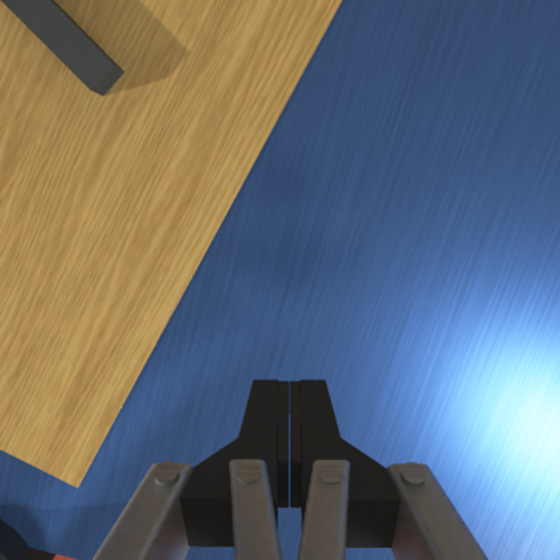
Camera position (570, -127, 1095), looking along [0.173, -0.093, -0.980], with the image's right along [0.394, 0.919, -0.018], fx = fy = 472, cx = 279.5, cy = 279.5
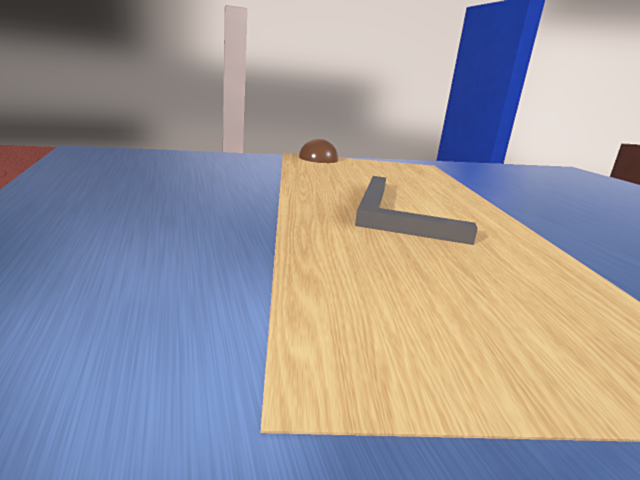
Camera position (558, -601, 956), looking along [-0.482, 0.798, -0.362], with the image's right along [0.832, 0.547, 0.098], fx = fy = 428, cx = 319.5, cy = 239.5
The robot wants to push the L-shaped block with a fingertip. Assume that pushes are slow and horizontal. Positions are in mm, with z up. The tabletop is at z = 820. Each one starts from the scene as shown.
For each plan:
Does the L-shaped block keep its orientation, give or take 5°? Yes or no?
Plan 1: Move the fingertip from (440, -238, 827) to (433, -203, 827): No
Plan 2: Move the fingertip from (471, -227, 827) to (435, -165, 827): No
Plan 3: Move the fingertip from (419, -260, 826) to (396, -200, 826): Yes
